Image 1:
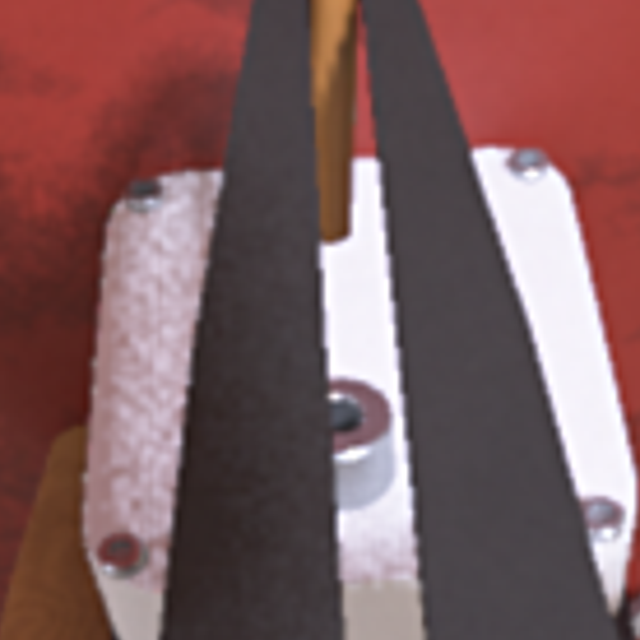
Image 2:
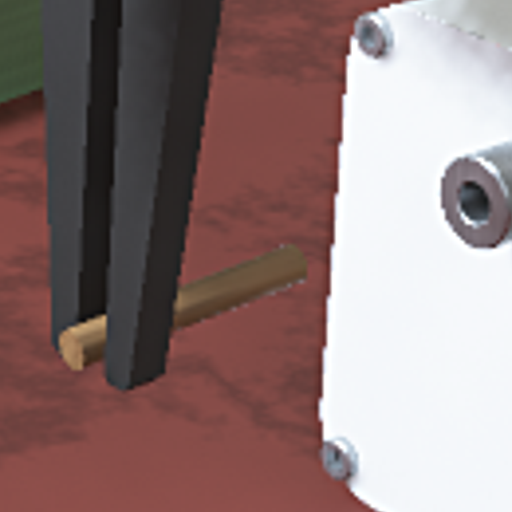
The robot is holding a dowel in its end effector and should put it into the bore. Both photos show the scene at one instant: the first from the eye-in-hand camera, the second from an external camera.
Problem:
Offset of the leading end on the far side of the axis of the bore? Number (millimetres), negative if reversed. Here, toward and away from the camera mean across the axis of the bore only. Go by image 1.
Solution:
0.7
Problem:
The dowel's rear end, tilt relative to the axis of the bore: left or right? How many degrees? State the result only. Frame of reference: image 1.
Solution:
5 deg right
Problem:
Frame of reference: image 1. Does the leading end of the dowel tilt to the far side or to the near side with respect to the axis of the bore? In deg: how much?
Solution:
6 deg to the near side
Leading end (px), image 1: (329,230)
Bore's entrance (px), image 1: (340,414)
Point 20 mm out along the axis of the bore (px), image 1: (329,309)
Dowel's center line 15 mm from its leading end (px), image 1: (331,118)
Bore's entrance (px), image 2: (473,203)
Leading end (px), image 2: (295,263)
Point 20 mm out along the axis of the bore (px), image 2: (368,237)
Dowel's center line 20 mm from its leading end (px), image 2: (170,311)
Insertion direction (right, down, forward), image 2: [0.74, -0.14, 0.66]
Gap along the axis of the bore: 32.2 mm
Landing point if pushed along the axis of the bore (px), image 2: (468,206)
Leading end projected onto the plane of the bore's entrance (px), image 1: (346,409)
